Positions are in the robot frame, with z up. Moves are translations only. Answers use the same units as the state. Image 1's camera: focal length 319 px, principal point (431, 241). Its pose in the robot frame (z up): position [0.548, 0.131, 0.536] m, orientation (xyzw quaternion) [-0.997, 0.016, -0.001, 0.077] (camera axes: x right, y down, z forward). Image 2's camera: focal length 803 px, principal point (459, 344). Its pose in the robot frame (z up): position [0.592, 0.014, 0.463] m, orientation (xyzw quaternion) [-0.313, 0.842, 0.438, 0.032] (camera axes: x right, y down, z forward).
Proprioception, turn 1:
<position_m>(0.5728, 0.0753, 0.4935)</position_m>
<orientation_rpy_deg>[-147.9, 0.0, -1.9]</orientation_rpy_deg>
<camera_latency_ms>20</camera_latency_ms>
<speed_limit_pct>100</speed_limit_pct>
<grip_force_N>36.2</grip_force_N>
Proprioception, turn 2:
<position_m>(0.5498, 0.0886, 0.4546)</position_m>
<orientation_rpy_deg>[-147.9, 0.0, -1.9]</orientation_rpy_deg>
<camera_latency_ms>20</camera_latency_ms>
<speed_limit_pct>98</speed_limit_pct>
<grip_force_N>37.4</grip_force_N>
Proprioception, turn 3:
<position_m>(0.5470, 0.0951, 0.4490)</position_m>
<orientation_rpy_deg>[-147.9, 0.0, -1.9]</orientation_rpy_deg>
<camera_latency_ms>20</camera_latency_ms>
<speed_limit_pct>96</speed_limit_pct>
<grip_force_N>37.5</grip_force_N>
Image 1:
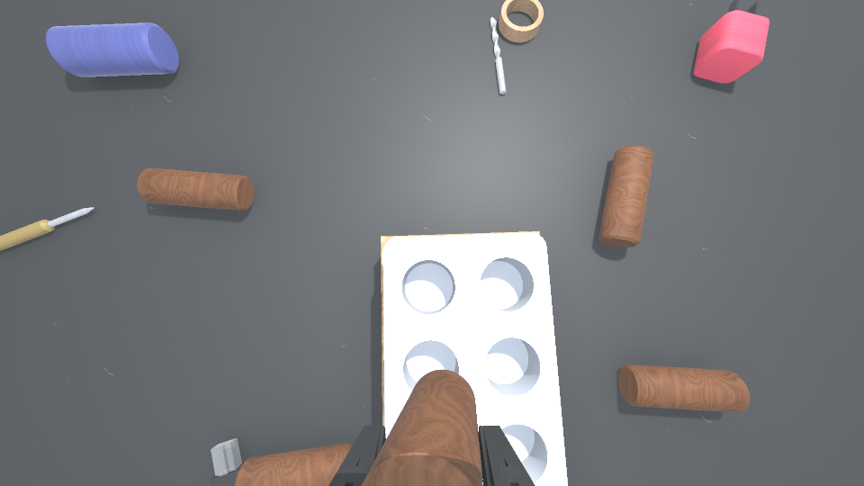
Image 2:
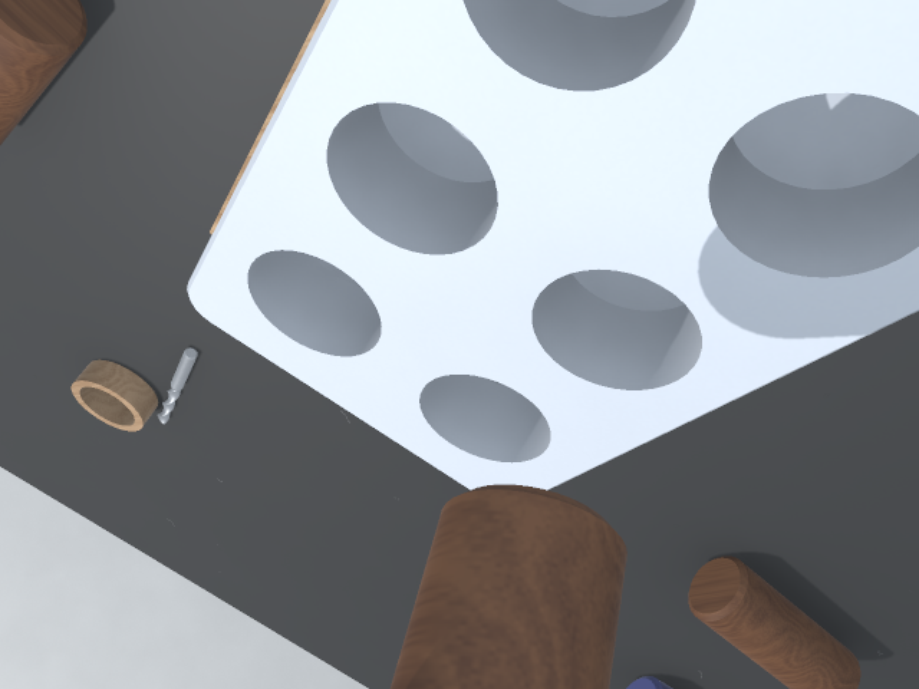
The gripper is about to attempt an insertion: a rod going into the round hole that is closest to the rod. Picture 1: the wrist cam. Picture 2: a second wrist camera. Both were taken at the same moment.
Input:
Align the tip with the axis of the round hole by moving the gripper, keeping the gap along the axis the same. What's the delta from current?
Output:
(-0.0043, 0.0024, 0.0000)
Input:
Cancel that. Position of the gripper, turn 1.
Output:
(0.5728, 0.0753, 0.4935)
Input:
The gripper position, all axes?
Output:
(0.5470, 0.0951, 0.4490)
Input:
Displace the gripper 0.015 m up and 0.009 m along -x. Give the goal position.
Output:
(0.5380, 0.0951, 0.4640)
